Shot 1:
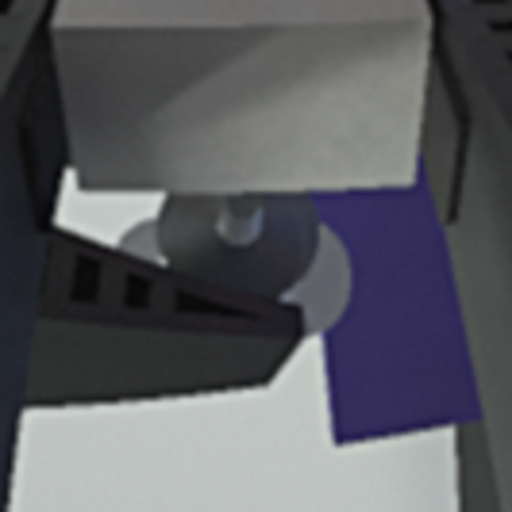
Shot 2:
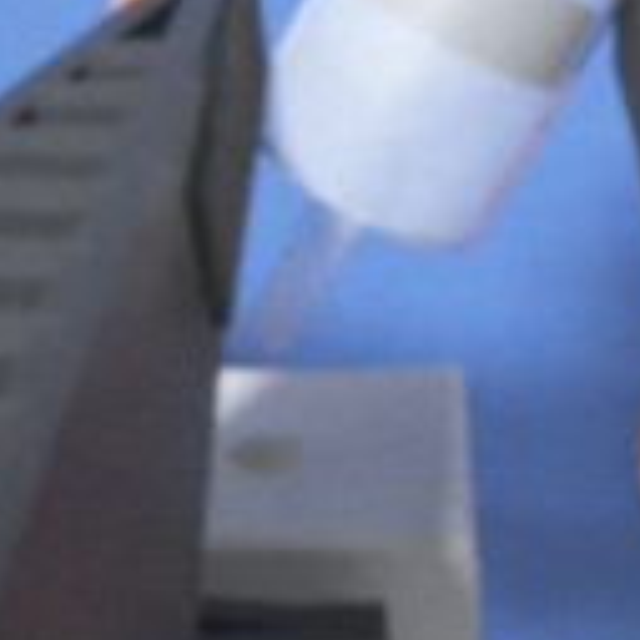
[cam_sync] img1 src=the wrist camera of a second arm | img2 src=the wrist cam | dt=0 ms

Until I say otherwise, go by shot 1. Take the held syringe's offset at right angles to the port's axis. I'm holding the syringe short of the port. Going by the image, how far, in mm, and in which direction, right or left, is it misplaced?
1.6 mm, right

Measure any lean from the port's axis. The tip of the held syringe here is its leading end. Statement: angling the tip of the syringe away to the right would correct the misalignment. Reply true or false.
false

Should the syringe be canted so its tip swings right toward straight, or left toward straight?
Left

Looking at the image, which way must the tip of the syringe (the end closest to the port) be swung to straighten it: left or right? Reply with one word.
left

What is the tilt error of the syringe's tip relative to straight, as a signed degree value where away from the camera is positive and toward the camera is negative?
-32.1°

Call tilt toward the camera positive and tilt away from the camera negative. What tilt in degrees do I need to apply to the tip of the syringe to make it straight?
-32.1°
